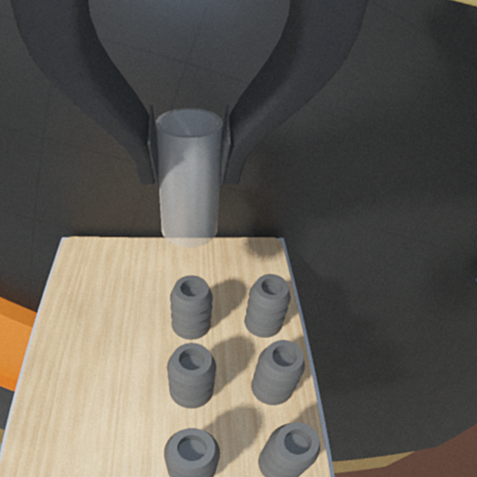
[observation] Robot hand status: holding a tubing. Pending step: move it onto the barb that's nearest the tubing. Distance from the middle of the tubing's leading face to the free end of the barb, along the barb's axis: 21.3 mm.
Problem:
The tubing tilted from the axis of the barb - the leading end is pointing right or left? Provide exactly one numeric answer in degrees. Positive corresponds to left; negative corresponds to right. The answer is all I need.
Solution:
-0.1
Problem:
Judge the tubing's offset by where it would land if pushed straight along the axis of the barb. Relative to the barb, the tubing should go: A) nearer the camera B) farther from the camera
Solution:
A
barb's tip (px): (191, 288)
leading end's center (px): (189, 228)
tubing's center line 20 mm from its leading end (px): (189, 184)
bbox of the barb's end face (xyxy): [174, 275, 208, 301]
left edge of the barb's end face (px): (173, 287)
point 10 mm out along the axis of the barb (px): (191, 270)
